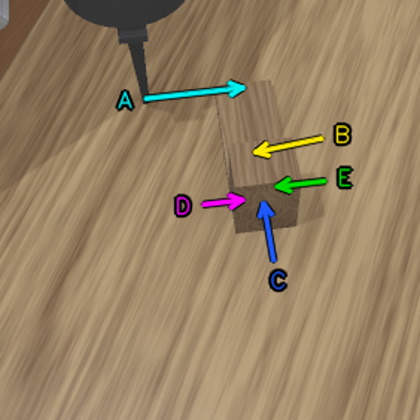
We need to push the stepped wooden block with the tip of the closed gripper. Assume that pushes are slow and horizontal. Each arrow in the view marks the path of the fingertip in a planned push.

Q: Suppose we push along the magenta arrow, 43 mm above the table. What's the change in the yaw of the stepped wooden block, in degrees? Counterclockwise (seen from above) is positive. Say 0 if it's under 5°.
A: 6
